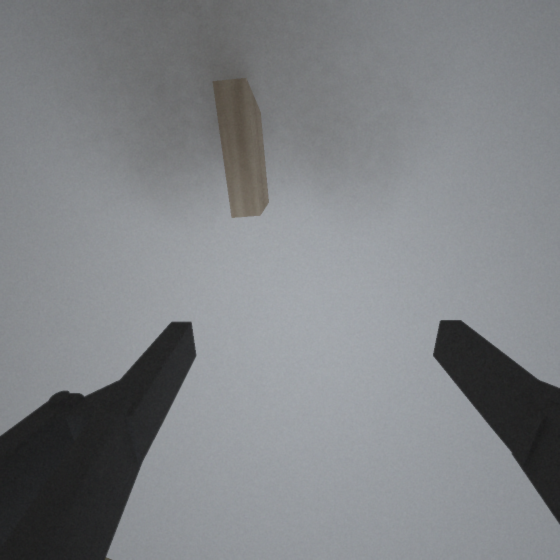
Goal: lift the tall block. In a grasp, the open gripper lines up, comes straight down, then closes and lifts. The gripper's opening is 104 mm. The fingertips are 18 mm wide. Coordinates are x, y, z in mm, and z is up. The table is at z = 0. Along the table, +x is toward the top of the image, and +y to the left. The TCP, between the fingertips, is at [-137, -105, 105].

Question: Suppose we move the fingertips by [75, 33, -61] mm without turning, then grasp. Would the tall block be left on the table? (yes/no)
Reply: no

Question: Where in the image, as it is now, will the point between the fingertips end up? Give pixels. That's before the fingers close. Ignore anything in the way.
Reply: [248, 157]
